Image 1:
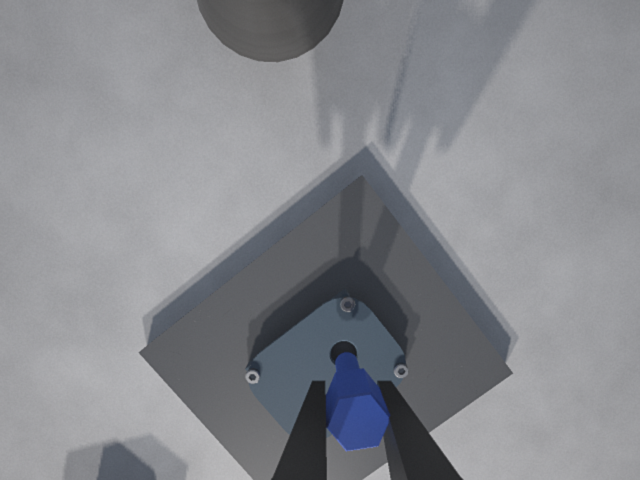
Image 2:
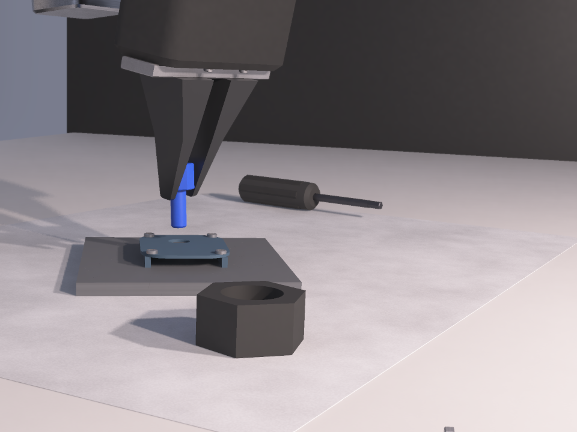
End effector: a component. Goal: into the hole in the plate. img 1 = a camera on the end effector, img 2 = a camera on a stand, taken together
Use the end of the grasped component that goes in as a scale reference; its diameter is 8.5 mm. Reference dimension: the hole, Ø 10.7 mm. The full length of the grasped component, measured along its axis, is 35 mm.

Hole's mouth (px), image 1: (343, 354)
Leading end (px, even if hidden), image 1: (346, 362)
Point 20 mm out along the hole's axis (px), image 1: (347, 383)
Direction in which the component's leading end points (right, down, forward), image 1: [-0.02, -0.05, 1.00]
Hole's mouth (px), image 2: (179, 241)
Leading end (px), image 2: (178, 227)
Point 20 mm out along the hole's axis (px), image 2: (179, 204)
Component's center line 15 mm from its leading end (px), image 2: (178, 199)
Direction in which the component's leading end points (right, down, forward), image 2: [0.01, 0.99, 0.11]
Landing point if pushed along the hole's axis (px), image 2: (178, 240)
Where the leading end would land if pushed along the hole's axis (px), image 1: (344, 352)
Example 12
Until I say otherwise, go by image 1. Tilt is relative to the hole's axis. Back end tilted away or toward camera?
toward
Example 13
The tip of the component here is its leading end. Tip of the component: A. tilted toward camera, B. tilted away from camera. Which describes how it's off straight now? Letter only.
B
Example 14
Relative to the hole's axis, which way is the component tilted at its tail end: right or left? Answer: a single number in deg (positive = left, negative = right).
-1
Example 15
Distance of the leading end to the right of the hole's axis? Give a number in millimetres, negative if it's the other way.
0.5
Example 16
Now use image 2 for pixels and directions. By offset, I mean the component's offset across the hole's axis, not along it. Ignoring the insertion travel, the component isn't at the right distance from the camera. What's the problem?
It's too far from the camera.
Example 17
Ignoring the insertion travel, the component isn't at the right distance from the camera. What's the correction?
Bring it closer to the camera.
